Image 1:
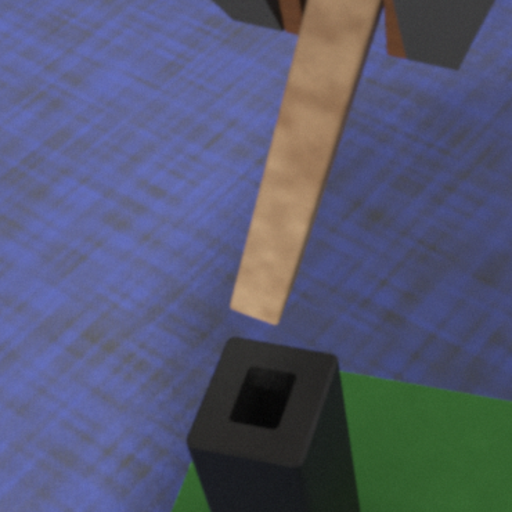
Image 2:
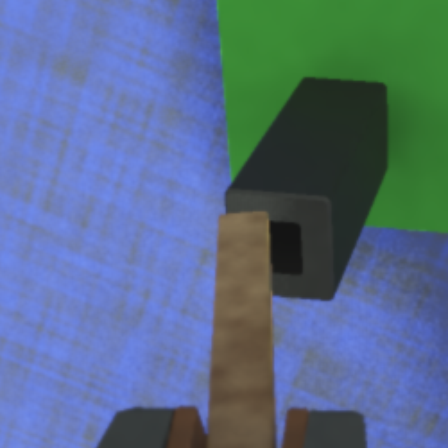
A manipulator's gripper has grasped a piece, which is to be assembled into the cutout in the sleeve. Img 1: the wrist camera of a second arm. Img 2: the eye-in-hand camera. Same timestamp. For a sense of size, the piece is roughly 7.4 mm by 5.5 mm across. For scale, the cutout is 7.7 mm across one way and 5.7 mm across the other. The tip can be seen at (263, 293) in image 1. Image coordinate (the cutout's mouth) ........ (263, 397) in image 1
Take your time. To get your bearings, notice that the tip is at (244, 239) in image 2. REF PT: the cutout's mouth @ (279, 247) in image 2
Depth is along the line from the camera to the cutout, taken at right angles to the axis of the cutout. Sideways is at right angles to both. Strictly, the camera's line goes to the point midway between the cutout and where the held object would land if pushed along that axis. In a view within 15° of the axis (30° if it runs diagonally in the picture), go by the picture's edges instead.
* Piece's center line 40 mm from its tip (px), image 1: (344, 11)
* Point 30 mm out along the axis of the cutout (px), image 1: (218, 210)
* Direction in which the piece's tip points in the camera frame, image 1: [-0.26, 0.55, 0.80]
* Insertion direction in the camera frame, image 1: [0.05, 0.61, 0.79]
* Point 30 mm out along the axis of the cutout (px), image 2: (194, 407)
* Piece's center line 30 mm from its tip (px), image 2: (243, 408)
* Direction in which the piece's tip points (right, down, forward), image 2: [-0.19, -0.39, 0.90]
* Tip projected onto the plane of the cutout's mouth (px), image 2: (269, 198)
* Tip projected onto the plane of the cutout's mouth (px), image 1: (274, 346)
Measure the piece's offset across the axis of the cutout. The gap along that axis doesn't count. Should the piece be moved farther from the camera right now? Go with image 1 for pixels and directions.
No
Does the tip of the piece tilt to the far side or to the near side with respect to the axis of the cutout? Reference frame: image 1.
Far side
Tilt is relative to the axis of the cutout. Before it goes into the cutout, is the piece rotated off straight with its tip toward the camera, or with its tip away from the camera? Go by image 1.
It's rotated with its tip away from the camera.
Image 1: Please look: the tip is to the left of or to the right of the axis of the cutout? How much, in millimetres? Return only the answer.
Right, 2.5 mm
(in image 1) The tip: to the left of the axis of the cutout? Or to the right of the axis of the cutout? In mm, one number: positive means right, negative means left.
2.5
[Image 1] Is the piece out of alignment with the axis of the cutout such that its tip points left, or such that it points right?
Left
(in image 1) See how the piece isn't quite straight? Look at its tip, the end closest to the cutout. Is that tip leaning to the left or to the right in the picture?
Left
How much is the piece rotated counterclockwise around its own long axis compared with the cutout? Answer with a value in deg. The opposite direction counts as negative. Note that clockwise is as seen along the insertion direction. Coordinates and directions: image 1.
0
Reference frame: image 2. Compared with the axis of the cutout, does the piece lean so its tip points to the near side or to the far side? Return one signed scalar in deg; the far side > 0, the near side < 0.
10
